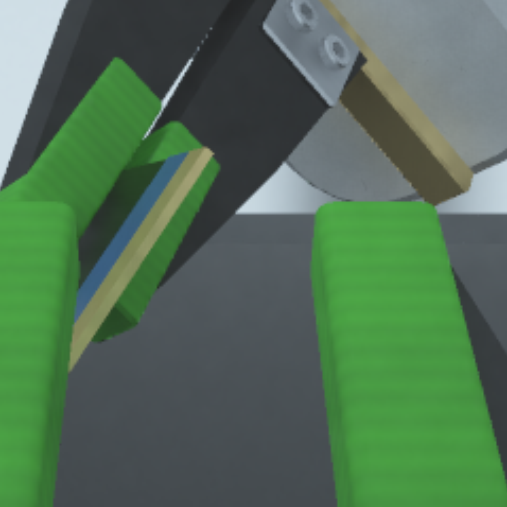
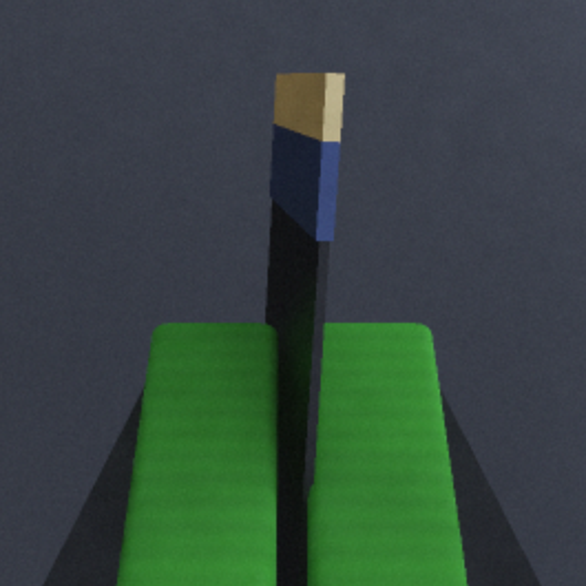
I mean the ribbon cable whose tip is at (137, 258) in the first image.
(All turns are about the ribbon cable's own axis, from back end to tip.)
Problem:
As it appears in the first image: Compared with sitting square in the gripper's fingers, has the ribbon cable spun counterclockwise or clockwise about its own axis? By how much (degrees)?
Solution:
counterclockwise, 7 deg
